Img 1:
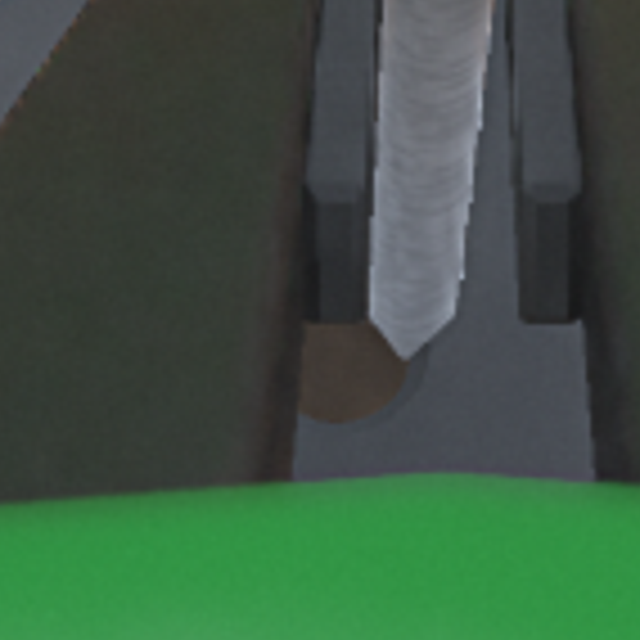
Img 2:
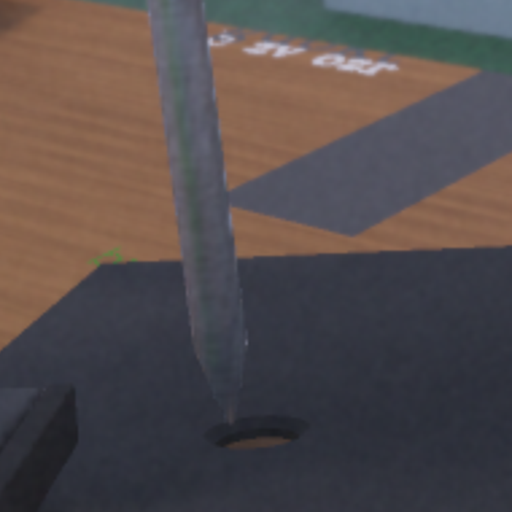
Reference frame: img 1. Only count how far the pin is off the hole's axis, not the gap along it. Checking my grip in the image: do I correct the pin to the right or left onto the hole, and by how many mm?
Left, 3.0 mm
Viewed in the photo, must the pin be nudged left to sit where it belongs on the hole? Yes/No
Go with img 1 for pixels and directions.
Yes
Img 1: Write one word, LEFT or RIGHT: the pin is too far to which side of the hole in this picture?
RIGHT
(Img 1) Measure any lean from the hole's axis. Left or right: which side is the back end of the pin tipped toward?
Right
